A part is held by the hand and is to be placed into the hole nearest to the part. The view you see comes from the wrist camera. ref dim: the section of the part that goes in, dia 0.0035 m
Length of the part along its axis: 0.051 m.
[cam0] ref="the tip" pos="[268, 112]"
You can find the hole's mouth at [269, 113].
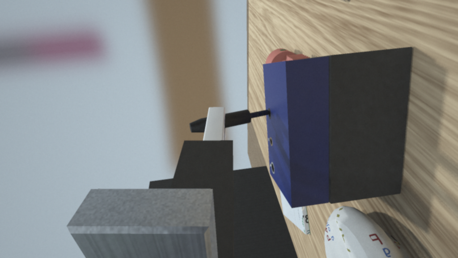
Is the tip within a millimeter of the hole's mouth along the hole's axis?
yes
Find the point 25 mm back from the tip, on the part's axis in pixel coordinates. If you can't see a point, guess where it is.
[232, 119]
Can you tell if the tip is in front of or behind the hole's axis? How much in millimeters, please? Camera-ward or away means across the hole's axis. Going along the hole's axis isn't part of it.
Can't tell exactly from this view: probably between 8.0 mm in front and 4.0 mm behind. I'd look again from closer, or from another side.
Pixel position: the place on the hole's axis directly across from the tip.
[268, 113]
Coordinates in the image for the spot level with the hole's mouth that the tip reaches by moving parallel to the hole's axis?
[269, 112]
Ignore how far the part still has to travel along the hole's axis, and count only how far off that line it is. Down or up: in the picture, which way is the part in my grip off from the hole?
up
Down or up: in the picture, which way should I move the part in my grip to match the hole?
down
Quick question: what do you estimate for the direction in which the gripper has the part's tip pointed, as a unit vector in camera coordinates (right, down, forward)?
[0.94, -0.20, 0.28]
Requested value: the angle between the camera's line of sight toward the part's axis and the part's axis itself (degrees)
64
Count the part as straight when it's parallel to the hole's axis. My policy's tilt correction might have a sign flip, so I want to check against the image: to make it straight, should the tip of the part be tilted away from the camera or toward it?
The tip should be tilted toward the camera.
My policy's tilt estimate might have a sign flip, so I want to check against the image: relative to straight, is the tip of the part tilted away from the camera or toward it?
The tip is tilted away from the camera.
